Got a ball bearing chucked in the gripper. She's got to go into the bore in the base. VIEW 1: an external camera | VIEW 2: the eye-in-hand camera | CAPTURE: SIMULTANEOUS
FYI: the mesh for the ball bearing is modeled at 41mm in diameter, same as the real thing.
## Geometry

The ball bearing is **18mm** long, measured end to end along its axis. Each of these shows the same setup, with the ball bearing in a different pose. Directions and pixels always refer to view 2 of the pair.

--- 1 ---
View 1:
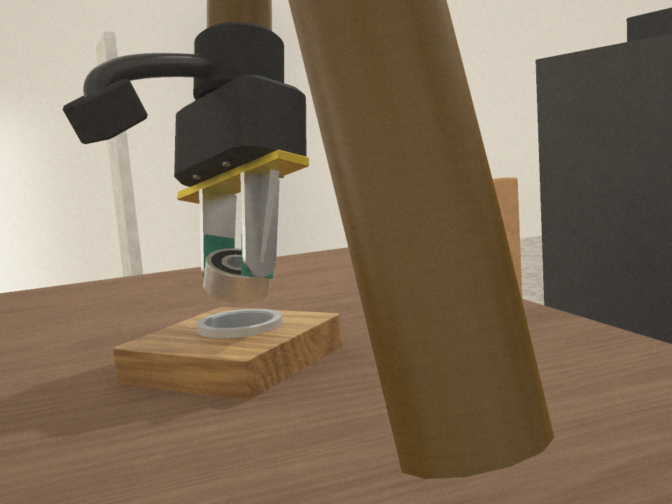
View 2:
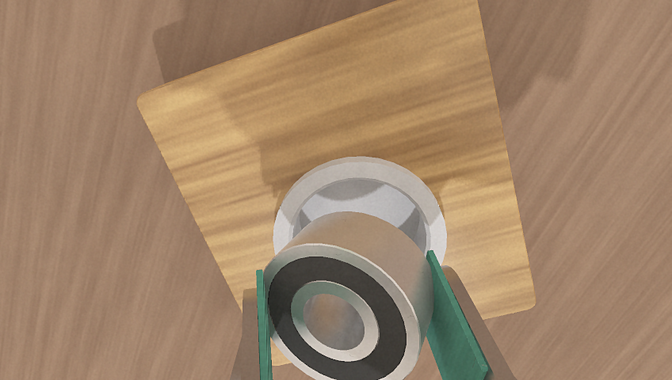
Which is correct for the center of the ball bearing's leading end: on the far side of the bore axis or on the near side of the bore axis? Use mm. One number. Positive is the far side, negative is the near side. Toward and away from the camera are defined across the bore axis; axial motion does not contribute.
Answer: 0.0
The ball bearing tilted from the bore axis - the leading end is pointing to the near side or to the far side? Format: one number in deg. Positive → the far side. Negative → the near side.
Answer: 0
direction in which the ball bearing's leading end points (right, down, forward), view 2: [0.39, -0.36, 0.85]
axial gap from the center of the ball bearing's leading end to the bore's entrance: 20.1 mm

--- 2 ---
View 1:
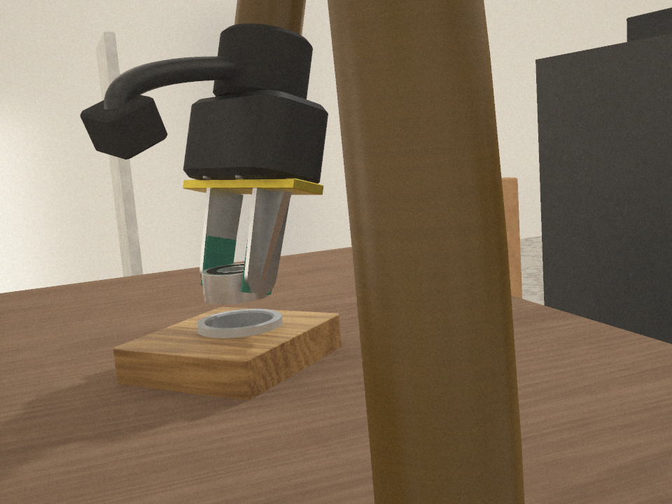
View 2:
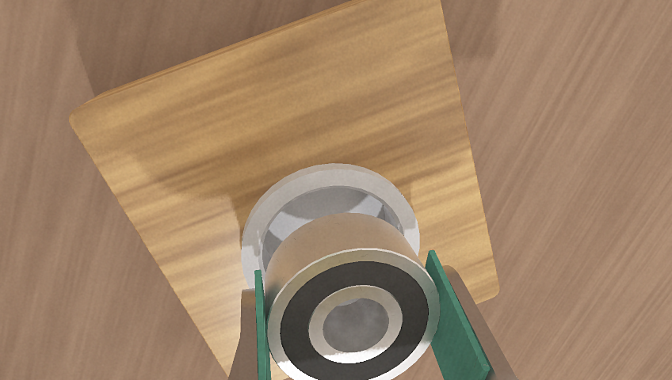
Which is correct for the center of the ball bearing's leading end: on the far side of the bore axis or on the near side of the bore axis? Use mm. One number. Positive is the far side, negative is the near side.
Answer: 0.0
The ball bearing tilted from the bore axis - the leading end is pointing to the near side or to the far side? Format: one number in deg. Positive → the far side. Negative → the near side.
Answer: 0
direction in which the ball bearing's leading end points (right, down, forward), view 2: [-0.17, -0.39, 0.91]
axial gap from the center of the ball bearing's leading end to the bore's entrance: 14.3 mm

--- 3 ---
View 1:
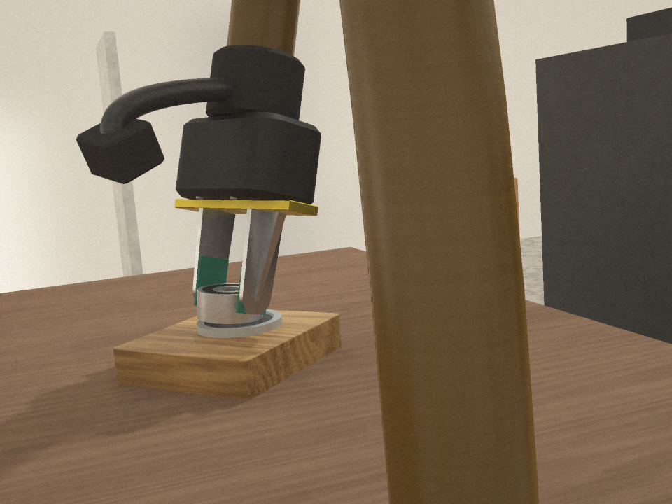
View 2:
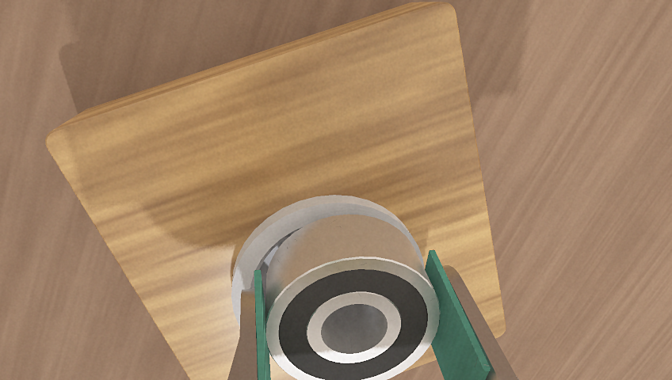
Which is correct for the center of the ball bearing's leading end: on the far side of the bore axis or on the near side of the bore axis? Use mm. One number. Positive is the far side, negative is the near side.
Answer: -3.9
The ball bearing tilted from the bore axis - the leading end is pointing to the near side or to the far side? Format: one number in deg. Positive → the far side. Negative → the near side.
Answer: -4
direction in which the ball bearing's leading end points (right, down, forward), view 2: [-0.12, -0.46, 0.88]
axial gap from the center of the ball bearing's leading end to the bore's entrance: 2.1 mm
